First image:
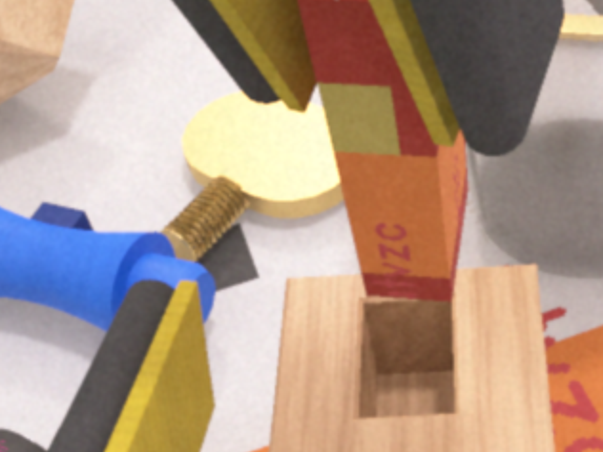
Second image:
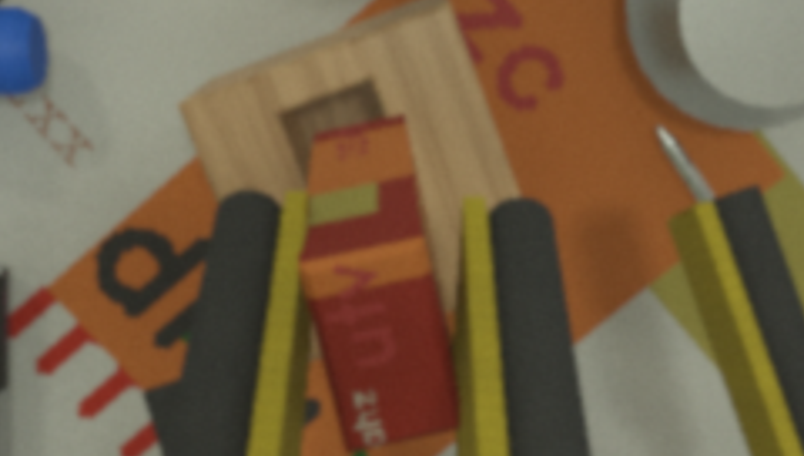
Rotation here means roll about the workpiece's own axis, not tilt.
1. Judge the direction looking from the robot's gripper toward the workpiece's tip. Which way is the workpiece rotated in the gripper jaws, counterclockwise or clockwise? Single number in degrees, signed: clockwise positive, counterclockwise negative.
-14
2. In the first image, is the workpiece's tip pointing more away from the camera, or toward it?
away
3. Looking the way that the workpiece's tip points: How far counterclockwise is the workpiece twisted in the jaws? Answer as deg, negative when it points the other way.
14
